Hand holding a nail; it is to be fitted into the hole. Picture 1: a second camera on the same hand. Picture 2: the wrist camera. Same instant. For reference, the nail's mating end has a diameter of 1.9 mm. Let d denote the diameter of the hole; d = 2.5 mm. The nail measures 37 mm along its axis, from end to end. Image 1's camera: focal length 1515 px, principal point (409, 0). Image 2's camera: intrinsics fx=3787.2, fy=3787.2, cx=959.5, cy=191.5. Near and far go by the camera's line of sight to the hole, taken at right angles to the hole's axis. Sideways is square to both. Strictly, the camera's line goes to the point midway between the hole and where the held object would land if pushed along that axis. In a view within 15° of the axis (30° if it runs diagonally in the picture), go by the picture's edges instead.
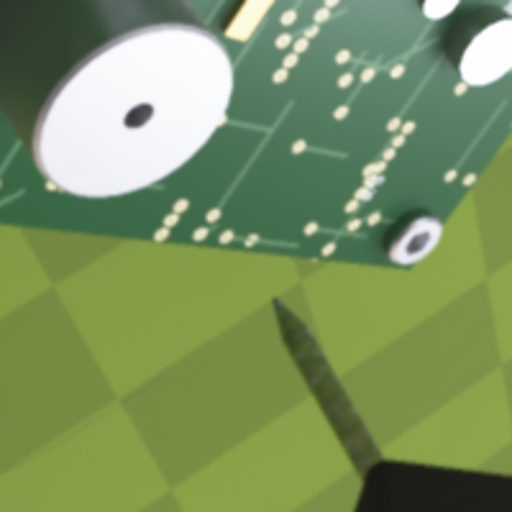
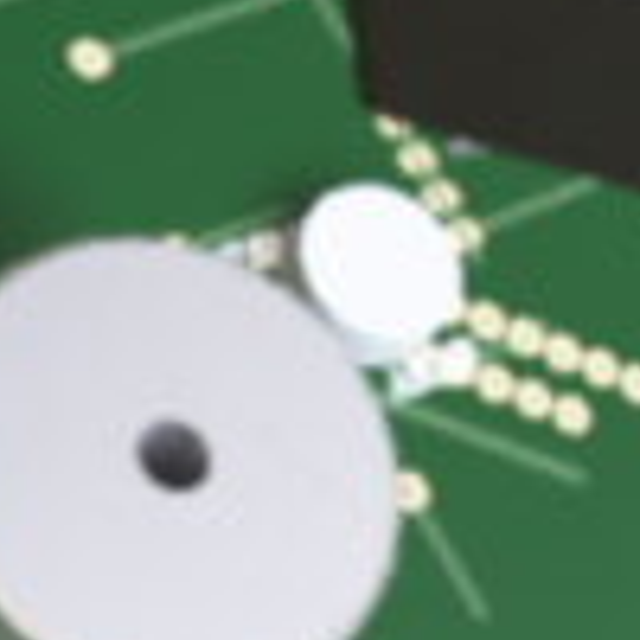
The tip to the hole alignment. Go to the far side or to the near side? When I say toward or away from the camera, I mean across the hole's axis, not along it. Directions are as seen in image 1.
far side

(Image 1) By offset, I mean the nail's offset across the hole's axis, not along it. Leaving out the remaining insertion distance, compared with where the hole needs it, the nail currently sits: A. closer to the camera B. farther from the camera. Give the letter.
A

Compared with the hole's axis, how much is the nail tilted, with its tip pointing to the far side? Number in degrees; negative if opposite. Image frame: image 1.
-9

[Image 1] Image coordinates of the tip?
(274, 298)

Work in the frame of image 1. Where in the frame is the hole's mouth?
(138, 116)

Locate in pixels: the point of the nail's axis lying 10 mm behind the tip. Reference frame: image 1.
(350, 430)

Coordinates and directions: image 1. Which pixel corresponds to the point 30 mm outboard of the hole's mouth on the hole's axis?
(360, 423)

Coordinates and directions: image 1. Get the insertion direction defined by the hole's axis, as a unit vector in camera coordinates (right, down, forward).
[-0.56, -0.57, 0.60]

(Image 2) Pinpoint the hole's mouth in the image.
(174, 456)

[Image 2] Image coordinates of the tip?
(452, 151)

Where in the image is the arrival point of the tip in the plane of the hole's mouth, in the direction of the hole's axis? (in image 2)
(179, 438)

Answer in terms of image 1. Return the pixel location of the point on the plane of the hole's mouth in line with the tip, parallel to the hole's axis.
(137, 110)

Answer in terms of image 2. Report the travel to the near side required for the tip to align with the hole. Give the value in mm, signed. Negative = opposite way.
1

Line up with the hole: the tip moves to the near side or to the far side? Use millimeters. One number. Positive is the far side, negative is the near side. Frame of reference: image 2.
-1
